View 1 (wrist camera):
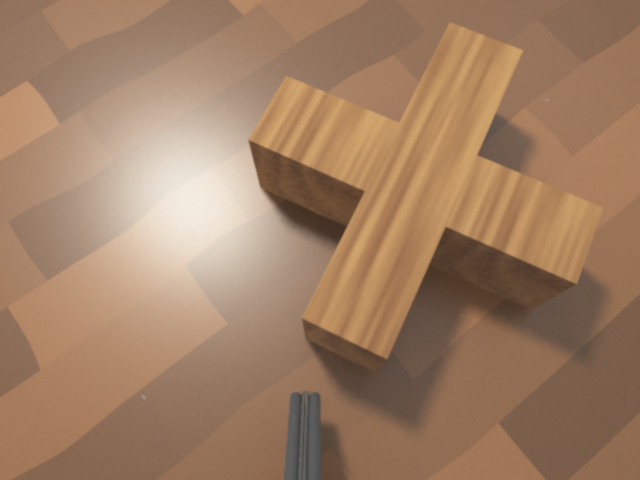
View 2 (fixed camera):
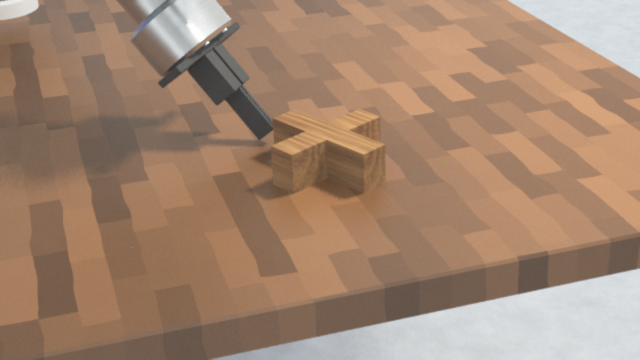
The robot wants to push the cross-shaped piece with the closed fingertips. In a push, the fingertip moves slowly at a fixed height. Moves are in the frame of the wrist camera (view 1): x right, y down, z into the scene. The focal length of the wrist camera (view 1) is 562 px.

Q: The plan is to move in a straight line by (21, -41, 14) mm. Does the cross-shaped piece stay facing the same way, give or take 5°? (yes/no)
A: yes

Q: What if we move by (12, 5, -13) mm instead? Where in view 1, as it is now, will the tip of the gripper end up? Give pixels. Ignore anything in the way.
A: (351, 454)

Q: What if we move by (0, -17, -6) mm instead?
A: (306, 364)

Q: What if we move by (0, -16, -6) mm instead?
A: (305, 367)

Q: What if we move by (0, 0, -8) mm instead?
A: (305, 429)
